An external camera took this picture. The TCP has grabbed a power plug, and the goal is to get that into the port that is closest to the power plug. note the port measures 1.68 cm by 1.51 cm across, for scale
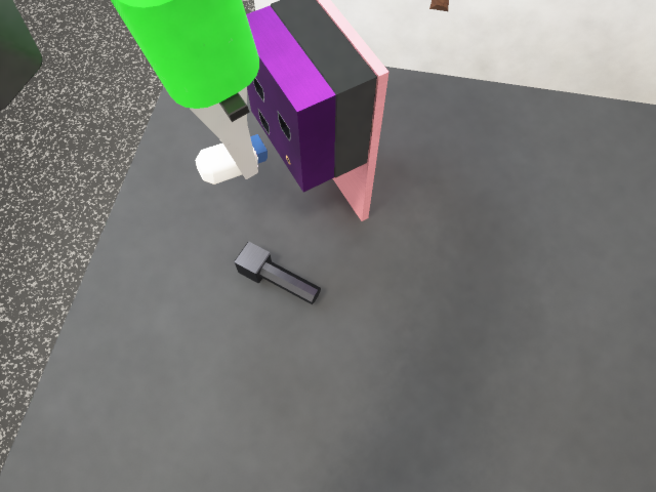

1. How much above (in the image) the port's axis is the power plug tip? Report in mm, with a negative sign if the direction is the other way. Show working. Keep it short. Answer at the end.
Tip at (262, 148), port at (284, 127)
Gap along the axis ≈ 18.6 mm
Pushed straight in, it lands at (285, 138)
Its miss has a component of 10.6 px down in the image
Scale that way ≈ 1.43 px/mm
Offset = 10.6 / 1.43 = 7.4 mm
Answer: -7.4

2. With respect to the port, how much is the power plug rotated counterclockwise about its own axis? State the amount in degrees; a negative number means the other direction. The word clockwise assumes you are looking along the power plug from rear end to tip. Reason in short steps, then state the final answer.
Across its tip, its midline runs from (258, 140) to (267, 157)
Matched to the port, that would run from (258, 140) to (267, 157)
So it's rolled about 0°
Answer: 0
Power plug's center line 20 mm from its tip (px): (237, 157)
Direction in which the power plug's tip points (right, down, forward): [0.88, -0.36, 0.30]
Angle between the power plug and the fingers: 77 degrees
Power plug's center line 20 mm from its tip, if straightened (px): (237, 160)
